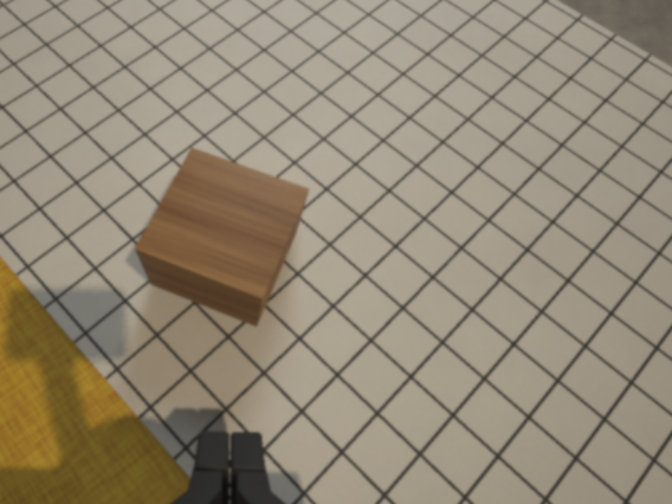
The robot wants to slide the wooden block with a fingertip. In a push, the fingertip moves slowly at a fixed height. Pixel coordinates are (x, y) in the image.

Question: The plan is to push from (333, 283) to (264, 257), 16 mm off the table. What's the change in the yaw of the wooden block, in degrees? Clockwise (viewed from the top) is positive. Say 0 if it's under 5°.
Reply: 0
